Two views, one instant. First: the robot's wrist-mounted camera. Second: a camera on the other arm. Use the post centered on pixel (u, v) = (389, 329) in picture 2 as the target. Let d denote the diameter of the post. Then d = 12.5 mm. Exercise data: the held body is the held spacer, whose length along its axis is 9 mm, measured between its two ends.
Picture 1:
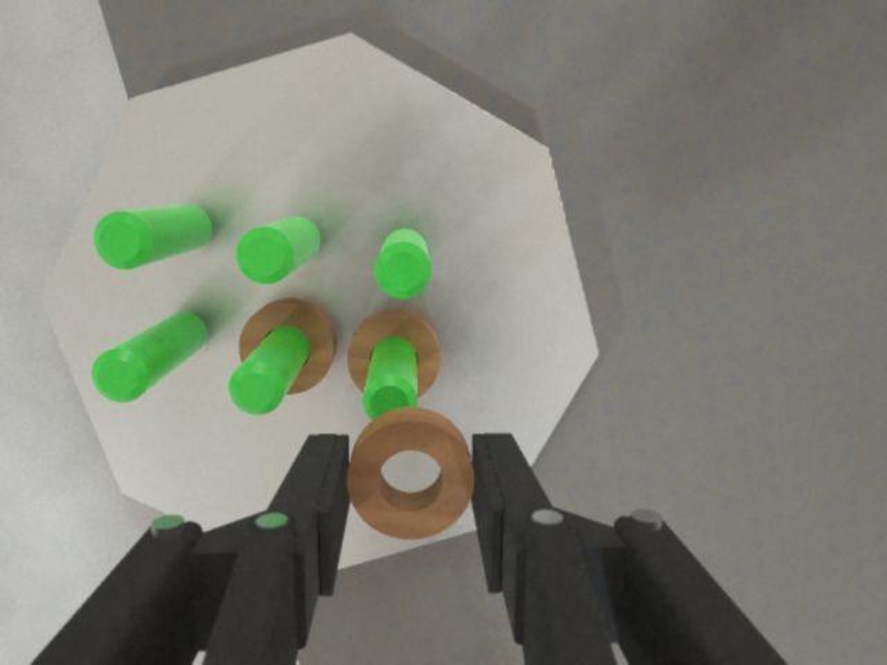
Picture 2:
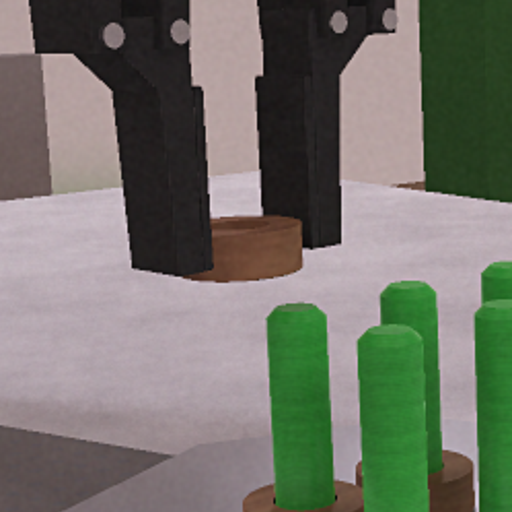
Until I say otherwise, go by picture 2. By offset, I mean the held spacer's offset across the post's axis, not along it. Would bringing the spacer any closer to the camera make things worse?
No
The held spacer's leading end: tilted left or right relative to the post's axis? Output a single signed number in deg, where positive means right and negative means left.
0
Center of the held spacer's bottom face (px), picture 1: (410, 463)
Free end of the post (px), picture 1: (403, 271)
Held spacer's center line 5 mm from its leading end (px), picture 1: (410, 472)
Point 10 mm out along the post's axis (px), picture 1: (402, 277)
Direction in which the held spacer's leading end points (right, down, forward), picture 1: [-0.04, -0.20, 0.98]
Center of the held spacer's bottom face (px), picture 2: (240, 270)
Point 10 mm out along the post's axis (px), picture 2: (387, 277)
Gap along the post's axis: 7.3 mm
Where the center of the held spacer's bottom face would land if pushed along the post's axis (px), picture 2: (241, 304)
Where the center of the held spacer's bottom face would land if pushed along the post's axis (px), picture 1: (410, 451)
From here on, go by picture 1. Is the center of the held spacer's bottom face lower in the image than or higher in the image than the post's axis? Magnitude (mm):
41.5 mm lower
